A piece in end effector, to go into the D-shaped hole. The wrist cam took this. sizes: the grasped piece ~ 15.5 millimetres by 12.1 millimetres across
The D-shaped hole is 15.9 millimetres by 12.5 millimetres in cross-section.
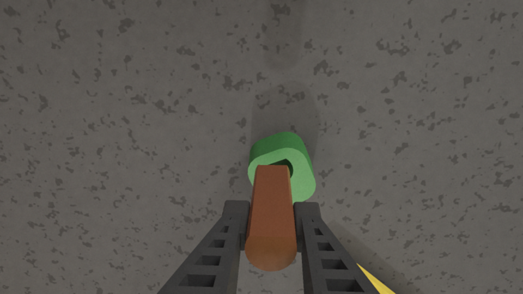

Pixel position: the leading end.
(272, 174)
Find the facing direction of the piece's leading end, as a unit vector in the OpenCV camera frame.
[0.05, -0.32, 0.94]
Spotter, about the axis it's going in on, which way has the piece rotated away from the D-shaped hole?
Clockwise
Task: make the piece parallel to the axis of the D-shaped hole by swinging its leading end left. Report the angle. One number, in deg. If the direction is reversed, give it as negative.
1
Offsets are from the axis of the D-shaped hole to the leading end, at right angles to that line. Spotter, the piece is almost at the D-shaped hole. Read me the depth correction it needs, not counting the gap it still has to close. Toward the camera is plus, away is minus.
-5 mm
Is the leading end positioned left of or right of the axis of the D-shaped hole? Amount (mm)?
2 mm left
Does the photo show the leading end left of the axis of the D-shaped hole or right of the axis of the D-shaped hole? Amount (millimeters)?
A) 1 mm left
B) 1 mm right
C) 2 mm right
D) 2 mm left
D
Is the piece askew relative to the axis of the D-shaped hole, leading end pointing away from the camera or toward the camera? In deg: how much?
8° away
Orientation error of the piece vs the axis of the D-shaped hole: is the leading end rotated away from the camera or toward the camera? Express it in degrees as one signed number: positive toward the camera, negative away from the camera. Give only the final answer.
-8
